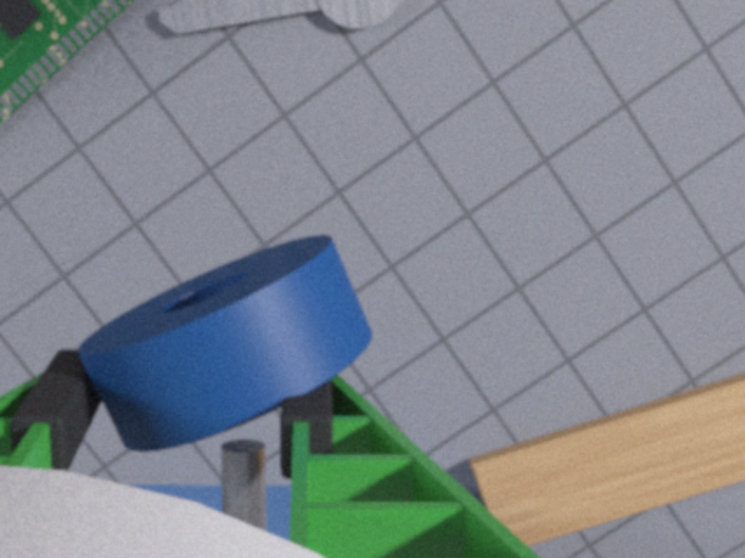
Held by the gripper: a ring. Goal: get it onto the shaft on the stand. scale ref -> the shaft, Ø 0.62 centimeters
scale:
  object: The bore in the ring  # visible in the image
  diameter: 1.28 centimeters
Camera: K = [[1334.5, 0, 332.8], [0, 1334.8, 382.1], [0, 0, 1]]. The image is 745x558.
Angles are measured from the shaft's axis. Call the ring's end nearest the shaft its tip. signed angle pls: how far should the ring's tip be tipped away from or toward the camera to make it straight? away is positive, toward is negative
+1.8°
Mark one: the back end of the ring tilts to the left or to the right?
left
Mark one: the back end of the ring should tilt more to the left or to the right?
right
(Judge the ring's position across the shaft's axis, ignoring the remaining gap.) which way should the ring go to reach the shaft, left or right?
left
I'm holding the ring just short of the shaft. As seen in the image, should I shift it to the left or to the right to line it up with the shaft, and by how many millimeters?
To the left, 0.8 mm
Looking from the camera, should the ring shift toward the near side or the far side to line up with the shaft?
Near side
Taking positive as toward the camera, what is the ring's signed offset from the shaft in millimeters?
-3.5 mm
